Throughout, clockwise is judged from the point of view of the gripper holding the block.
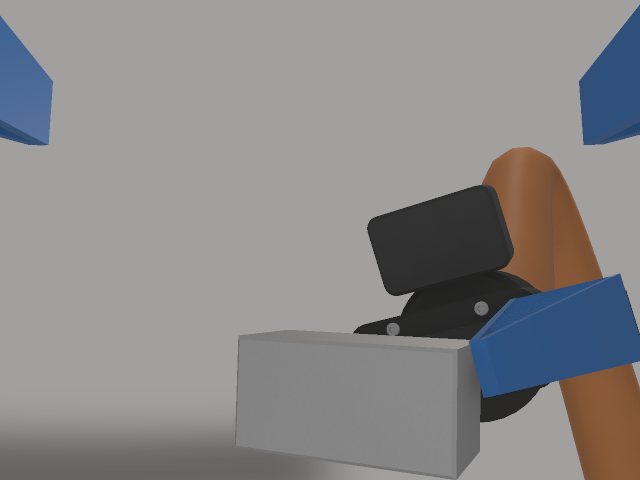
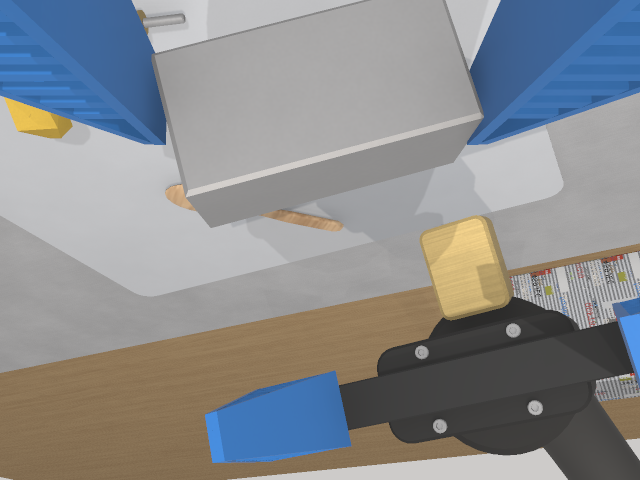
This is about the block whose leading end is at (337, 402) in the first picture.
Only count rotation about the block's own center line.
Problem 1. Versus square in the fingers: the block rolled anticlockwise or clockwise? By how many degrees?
anticlockwise, 15°
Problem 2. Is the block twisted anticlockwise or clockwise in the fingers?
anticlockwise
